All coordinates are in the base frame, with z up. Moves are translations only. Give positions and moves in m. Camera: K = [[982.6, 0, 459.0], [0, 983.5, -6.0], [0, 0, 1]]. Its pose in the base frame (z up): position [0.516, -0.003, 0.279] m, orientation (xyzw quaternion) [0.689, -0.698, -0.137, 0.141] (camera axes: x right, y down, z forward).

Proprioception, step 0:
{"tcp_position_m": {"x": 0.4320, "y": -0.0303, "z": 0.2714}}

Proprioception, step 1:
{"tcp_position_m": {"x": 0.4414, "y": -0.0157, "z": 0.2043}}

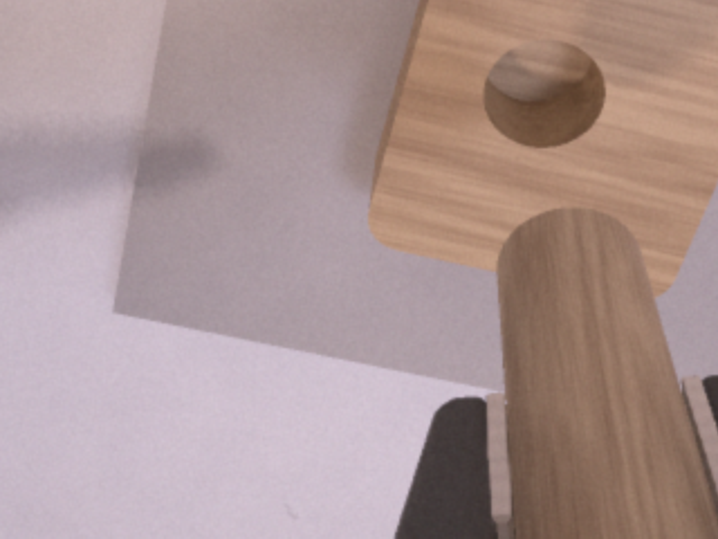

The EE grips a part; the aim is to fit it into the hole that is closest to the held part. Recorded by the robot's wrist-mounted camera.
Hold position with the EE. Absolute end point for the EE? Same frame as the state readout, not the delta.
{"x": 0.4414, "y": -0.0157, "z": 0.2043}

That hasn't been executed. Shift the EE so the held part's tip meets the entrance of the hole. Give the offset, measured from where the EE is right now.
{"x": 0.0003, "y": -0.0008, "z": -0.0426}

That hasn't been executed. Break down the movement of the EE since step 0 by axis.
{"x": 0.0094, "y": 0.0146, "z": -0.0671}
